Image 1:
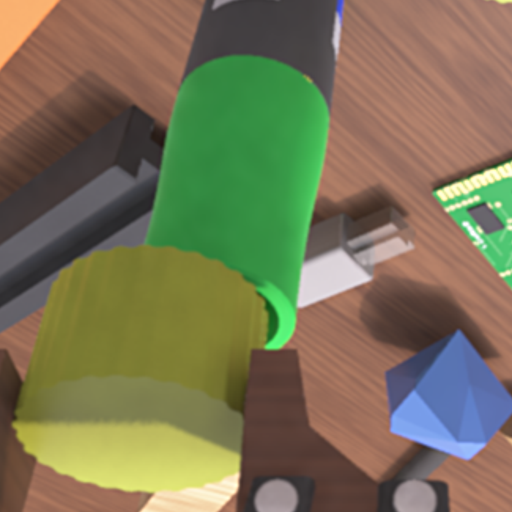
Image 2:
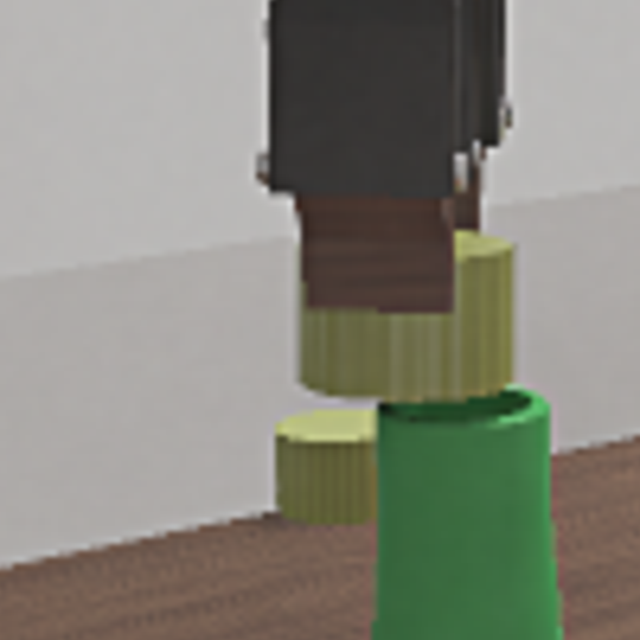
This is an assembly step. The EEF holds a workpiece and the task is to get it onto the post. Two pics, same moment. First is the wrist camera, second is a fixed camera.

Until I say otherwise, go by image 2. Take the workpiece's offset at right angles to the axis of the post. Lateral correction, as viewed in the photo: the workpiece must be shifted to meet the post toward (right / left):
Right
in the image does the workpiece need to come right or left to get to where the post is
right
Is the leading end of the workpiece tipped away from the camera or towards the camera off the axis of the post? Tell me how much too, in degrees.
3 degrees towards
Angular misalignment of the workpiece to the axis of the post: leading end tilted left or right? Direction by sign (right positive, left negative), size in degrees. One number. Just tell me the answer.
-1
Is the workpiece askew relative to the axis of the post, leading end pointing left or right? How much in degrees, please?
1 degree left
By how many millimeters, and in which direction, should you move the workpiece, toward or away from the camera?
5.0 mm away from the camera
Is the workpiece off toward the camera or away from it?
toward
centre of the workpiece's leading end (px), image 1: (160, 312)
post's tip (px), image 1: (211, 317)
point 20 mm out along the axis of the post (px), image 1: (188, 434)
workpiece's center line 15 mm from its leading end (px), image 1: (143, 404)
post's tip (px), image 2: (461, 403)
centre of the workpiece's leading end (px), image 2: (406, 380)
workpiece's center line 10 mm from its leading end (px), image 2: (406, 312)
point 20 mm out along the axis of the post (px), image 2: (458, 270)
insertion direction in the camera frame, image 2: [0.01, 0.98, 0.20]
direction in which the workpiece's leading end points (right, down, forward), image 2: [-0.01, 0.99, 0.15]
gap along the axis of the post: 4.9 mm
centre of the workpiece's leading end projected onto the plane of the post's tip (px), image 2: (407, 413)
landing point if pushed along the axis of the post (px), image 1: (166, 286)
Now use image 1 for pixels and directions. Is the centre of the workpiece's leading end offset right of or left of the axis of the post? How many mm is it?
7.6 mm left
